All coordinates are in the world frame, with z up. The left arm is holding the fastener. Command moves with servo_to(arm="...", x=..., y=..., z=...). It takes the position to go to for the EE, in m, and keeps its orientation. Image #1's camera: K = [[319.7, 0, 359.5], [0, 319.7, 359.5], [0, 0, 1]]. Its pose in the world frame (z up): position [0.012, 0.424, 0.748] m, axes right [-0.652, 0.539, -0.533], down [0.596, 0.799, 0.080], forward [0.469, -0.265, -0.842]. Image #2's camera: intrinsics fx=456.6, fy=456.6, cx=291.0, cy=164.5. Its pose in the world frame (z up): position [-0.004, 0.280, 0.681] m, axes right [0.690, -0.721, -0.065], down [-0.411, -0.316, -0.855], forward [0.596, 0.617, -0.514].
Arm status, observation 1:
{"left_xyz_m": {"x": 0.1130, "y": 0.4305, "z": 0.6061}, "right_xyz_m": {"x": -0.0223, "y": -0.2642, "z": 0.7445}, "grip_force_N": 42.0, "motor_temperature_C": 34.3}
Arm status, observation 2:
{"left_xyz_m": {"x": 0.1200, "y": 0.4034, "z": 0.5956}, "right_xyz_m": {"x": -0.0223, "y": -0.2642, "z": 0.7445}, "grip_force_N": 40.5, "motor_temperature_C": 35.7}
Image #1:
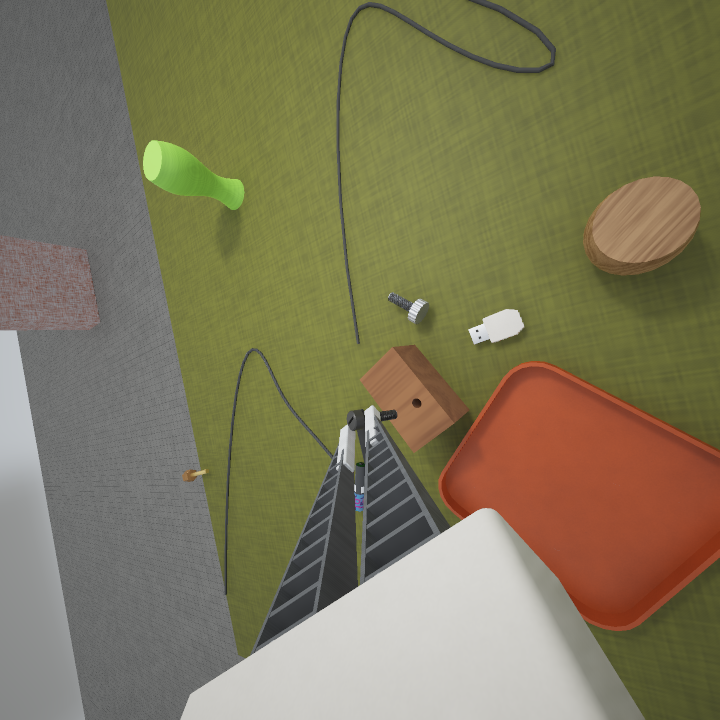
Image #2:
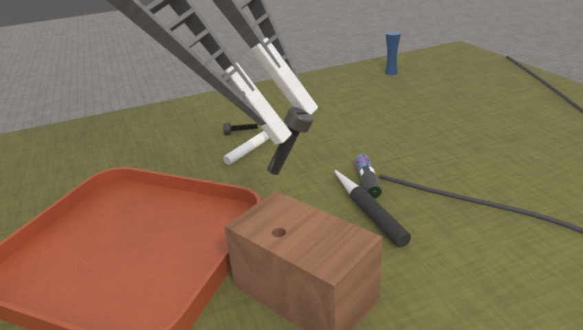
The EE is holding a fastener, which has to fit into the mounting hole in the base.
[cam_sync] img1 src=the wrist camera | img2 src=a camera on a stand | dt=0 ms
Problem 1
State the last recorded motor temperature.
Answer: 35.7 C
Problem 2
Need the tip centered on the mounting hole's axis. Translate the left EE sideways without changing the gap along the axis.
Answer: servo_to(arm="left", x=0.1200, y=0.4034, z=0.5956)
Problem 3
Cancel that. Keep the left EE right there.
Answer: servo_to(arm="left", x=0.1200, y=0.4034, z=0.5956)
